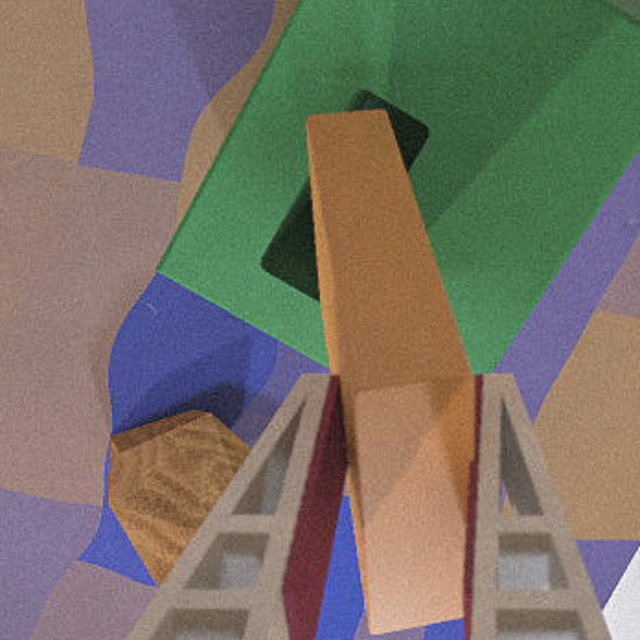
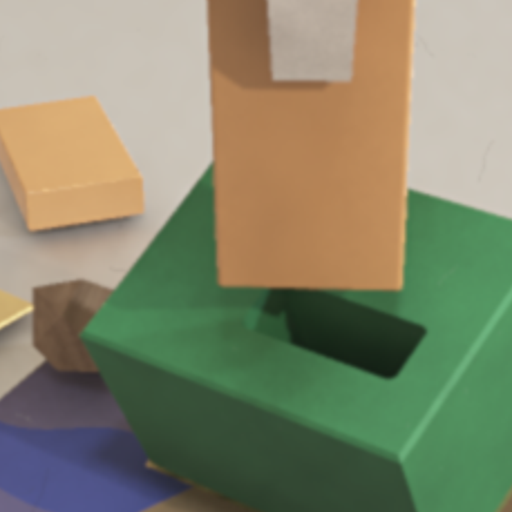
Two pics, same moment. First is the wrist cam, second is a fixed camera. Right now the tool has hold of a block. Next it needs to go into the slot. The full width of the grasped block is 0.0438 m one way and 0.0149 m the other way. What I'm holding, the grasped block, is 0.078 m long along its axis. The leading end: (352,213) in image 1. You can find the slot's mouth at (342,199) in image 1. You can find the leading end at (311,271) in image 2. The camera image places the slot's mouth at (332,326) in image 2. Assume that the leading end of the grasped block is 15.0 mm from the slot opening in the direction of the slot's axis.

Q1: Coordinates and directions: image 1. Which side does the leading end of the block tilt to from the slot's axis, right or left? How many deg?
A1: Left, 18 degrees
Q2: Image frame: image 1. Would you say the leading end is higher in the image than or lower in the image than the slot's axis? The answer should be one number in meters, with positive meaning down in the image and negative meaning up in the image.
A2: -0.002
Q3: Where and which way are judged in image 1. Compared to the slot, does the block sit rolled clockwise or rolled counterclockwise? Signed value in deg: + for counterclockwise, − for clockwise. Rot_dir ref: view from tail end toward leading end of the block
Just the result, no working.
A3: 31
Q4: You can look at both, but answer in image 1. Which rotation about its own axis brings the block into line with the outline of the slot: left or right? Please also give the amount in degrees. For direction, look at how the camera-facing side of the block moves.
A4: Right, 31 degrees
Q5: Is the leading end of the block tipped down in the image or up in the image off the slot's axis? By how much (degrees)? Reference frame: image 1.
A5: Up, 12 degrees
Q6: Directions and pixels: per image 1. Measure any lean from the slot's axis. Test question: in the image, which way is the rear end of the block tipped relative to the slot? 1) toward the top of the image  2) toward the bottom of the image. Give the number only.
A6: 2
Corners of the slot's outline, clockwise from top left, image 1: (359,85), (433,129), (327,307), (256,266)
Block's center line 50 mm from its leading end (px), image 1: (388,377)
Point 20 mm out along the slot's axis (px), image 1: (319,232)
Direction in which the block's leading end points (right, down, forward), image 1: [-0.24, -0.46, 0.85]
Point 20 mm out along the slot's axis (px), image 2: (313,274)
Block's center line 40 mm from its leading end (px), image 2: (311,118)
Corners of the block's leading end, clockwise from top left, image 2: (224,253), (403,257), (401,291), (217,286)
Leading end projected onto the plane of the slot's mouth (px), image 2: (324,310)
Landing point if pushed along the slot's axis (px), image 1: (368,190)
